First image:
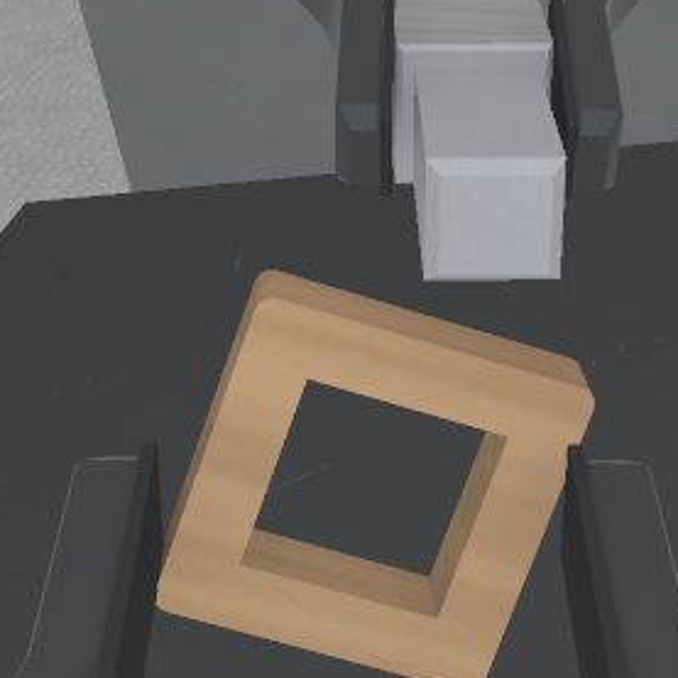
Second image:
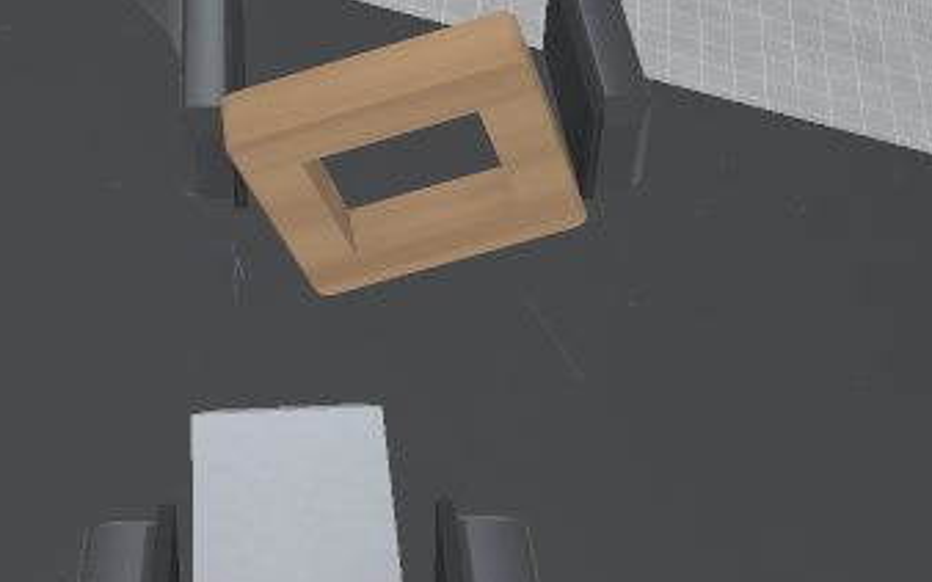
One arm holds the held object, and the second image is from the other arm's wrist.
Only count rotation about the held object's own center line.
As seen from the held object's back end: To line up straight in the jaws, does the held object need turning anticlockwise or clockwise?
anticlockwise
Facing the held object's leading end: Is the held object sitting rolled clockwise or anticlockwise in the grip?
anticlockwise
